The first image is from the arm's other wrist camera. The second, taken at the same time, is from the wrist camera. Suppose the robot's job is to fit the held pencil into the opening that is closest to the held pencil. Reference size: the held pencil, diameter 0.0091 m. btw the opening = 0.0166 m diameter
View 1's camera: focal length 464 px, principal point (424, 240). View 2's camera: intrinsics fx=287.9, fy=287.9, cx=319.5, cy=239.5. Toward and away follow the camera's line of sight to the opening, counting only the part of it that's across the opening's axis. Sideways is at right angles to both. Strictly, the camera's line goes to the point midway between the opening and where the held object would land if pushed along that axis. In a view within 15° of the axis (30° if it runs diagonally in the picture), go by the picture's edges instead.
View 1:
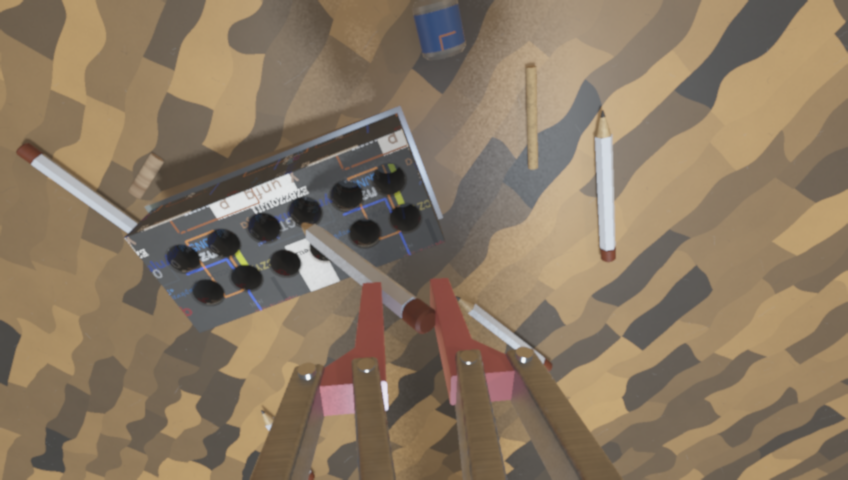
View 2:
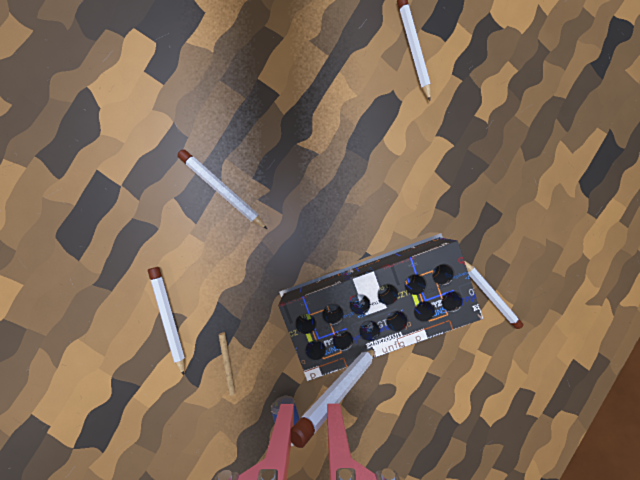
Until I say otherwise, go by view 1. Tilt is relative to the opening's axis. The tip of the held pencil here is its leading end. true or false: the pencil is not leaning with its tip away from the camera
false
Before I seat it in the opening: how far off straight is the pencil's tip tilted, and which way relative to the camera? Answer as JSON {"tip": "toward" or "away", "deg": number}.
{"tip": "away", "deg": 13}
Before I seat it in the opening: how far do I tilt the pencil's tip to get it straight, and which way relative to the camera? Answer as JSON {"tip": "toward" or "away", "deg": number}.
{"tip": "toward", "deg": 13}
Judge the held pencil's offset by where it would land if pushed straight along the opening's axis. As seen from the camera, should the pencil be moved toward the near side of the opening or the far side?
far
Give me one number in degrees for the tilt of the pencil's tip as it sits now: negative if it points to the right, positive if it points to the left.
+29°
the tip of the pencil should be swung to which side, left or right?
right
